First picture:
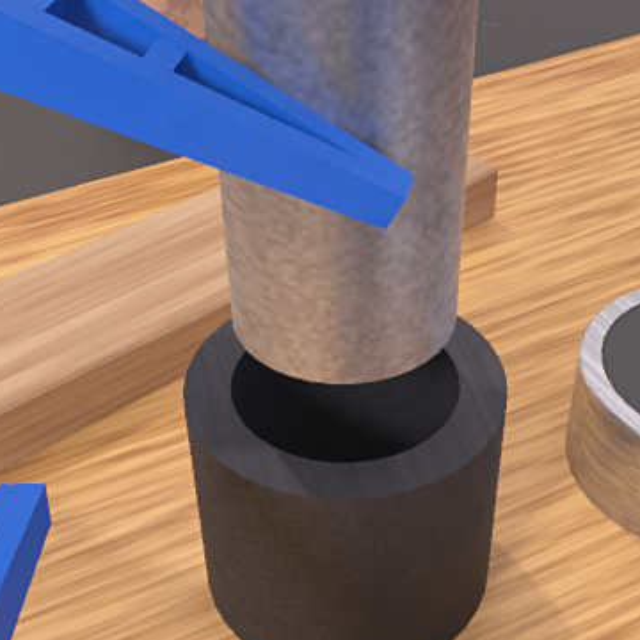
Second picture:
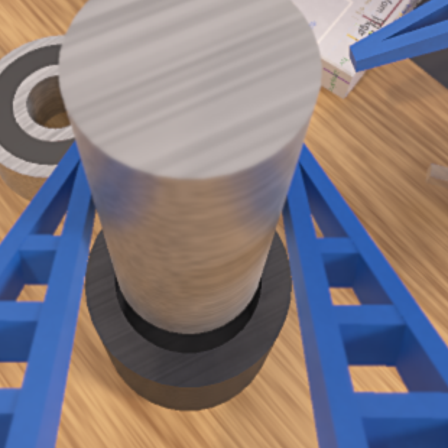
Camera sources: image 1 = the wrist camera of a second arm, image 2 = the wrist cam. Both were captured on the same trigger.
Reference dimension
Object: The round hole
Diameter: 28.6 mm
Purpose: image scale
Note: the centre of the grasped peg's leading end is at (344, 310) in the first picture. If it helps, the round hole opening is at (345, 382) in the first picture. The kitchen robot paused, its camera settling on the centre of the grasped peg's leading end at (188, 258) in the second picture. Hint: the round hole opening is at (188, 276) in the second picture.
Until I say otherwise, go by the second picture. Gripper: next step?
It's lined up and straight, so push it straight in.
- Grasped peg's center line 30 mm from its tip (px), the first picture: (341, 73)
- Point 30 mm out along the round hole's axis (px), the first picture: (342, 170)
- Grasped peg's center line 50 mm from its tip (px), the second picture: (189, 121)
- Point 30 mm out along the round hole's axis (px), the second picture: (188, 219)
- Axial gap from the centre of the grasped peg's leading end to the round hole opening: 11.2 mm
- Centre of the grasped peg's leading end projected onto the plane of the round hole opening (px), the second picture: (188, 276)
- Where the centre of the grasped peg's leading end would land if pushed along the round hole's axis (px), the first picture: (345, 382)
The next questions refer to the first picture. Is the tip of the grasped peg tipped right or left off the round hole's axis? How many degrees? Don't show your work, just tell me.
0°
